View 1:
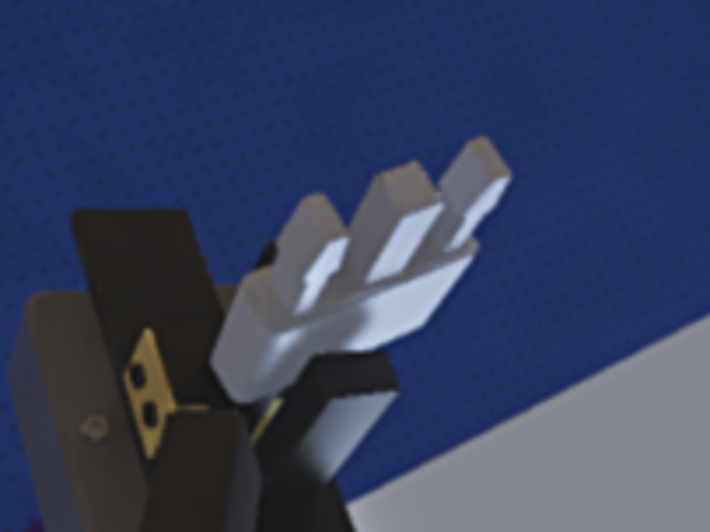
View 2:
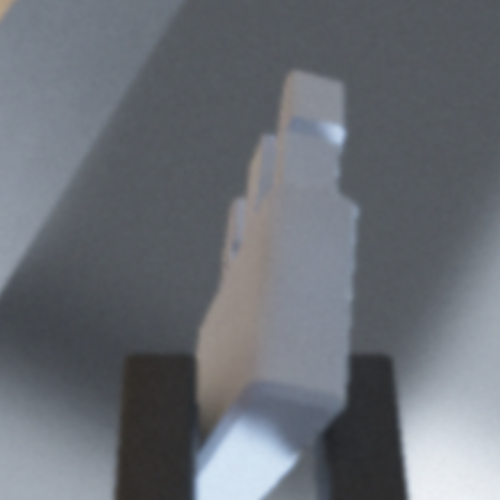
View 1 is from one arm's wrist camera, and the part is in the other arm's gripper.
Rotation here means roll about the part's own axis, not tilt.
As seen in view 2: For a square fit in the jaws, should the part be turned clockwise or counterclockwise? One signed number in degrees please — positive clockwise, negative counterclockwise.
-13
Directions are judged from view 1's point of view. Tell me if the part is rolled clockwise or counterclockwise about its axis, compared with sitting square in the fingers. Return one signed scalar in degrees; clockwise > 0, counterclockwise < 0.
-13
